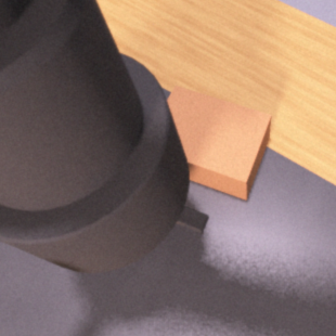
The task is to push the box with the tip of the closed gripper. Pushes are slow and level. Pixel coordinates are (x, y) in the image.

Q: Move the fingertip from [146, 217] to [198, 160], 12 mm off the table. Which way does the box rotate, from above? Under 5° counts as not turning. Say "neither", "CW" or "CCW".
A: neither
